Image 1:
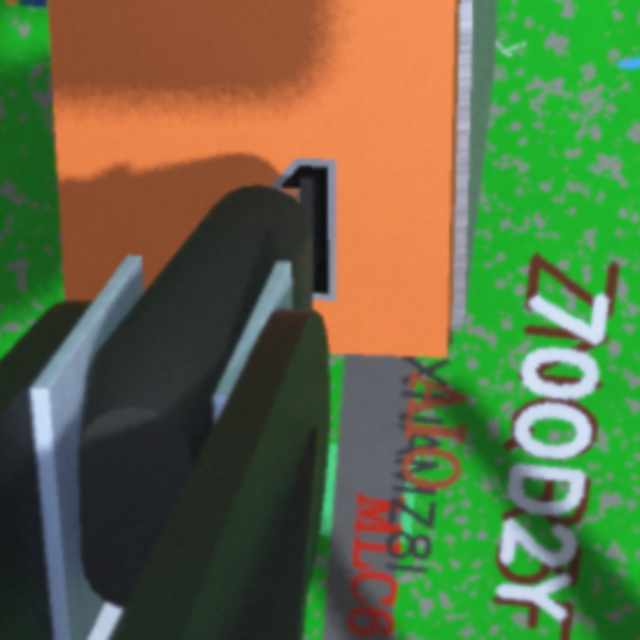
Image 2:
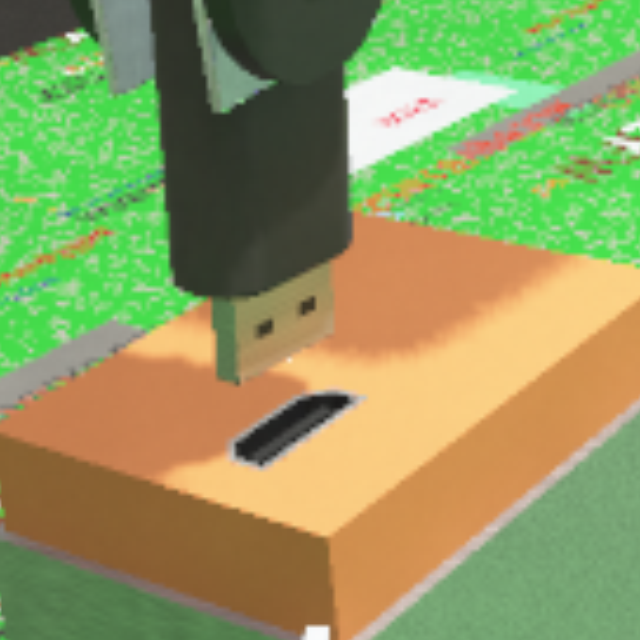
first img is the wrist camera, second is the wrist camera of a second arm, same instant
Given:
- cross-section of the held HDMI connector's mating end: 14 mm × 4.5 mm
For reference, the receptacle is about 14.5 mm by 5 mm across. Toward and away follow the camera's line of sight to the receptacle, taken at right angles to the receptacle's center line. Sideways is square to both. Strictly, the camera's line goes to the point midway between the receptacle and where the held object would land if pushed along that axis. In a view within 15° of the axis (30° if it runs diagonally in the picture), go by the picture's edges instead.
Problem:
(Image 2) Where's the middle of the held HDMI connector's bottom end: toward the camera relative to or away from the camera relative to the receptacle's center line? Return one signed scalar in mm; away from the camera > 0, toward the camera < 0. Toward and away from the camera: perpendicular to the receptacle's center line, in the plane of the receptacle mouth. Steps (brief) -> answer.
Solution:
Image 2: tip at (269,355), receptacle at (290,425)
Image 1: tip at (277,254), receptacle at (305,230)
Let g be the gap along the axis, d the offset away from image 2's camera, and s the offset to the right in image 2
s ≈ -1.2 mm
In image 2 it looks 6.7 mm out along the axis: 0.88 g + 0.47 d = 6.7
In image 1 it looks -1.5 mm across the axis (right is positive): -0.91 d + 0.41 s = -1.5
Solving: g = 7.0 mm, d = 1.1 mm
Final answer: 1.1
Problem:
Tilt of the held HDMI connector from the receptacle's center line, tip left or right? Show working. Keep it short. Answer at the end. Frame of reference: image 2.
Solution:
Tip at (269,355)
20 mm back along its center line: (257,148)
If it were straight, that would be at (245,152)
The difference has a component of 12.3 px right
At about 11.32 px/mm, that's 12.3 / 11.32 = 1.1 mm
Its back end leans asin(1.1 / 20) = 3° that way, so its tip points left
Final answer: Left
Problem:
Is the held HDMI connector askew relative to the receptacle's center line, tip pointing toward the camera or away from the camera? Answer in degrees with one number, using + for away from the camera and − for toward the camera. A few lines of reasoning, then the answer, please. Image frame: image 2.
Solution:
If it were straight, the held HDMI connector would be seen about 64° from end-on
It's seen about 67° from end-on
Its back end leans 67 - 64 = 3° away from the camera, so its tip points toward the camera
Final answer: -3
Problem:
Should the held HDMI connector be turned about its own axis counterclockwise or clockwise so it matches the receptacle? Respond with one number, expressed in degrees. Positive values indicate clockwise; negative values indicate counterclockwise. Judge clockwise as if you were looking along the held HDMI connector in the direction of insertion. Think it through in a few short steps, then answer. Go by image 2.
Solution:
Across its tip, its midline runs from (250,350) to (288,360)
Matched to the receptacle, that would run from (250,350) to (288,360)
So it's rolled about 0°
Final answer: 0
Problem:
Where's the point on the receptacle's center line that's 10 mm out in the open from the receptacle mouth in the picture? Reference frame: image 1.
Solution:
(287,267)
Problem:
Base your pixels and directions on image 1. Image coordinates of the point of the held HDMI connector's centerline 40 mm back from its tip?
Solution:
(173,442)
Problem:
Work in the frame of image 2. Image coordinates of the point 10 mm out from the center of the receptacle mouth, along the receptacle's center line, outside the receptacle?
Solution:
(279,329)
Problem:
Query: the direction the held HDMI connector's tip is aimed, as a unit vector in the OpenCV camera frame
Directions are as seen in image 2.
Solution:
[0.04, 0.93, 0.38]
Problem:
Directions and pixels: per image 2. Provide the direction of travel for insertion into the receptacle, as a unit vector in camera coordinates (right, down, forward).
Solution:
[0.09, 0.91, 0.42]
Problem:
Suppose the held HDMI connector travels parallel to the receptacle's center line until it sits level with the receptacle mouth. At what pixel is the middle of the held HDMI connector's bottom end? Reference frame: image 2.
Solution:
(277,421)
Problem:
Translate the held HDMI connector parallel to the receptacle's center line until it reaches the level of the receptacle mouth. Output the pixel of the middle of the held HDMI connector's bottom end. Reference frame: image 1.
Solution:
(290,229)
